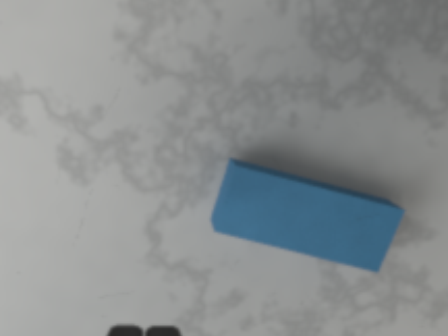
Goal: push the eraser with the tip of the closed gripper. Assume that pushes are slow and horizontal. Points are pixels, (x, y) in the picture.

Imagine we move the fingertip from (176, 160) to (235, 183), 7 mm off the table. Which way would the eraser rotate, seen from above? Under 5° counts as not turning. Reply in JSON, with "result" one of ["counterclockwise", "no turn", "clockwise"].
{"result": "no turn"}
